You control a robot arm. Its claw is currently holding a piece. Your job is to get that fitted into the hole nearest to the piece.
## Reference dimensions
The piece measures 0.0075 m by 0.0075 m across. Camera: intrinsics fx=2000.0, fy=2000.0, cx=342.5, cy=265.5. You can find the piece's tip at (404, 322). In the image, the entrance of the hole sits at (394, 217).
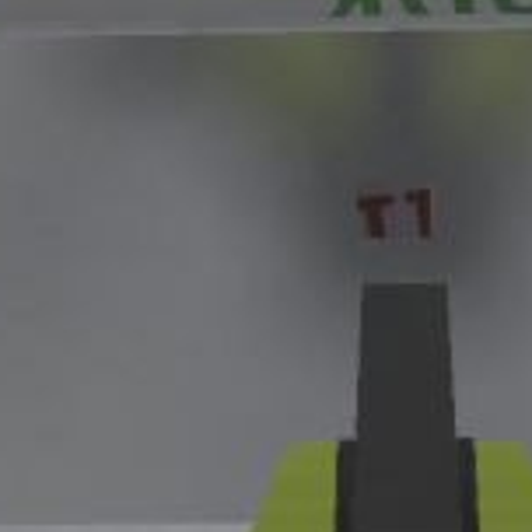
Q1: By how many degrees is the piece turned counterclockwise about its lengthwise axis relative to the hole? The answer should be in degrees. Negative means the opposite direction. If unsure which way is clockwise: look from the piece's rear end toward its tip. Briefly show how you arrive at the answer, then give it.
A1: Across its tip, its midline runs from (362, 322) to (446, 322)
Matched to the hole, that would run from (362, 323) to (446, 322)
So it's rolled about 0°
=> 0
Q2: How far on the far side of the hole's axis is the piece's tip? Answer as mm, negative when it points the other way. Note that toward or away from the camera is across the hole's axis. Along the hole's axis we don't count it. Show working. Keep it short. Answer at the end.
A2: Tip at (404, 322), hole at (394, 217)
Gap along the axis ≈ 31.8 mm
Pushed straight in, it lands at (403, 202)
Its miss has a component of 15.0 px to the near side
Scale that way ≈ 9.04 px/mm
Offset = 15.0 / 9.04 = 1.7 mm
=> -1.7
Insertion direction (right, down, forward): [0.03, -0.37, 0.93]
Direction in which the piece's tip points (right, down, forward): [0.03, -0.37, 0.93]
